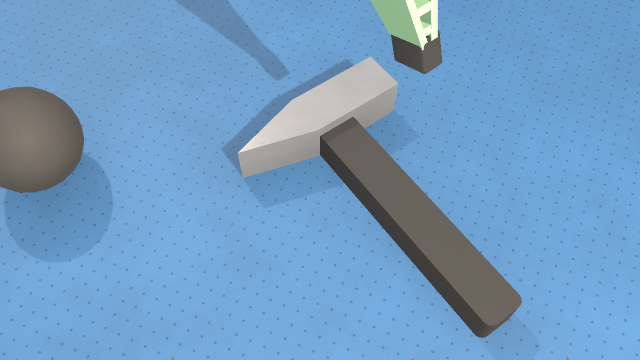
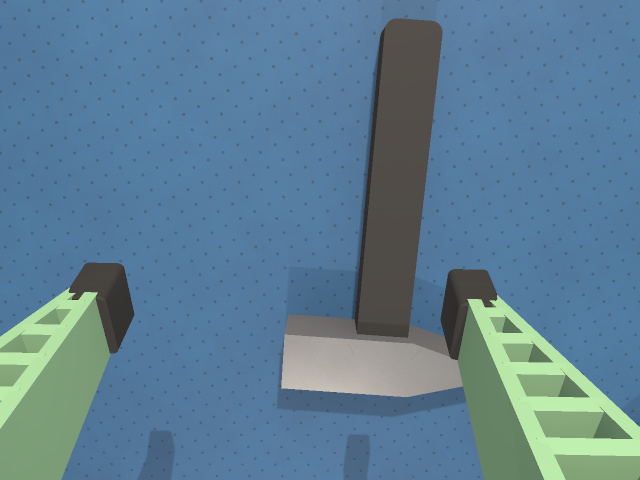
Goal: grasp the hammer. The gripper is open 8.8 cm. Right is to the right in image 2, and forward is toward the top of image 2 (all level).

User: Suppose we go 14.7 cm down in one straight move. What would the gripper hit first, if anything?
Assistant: The hammer
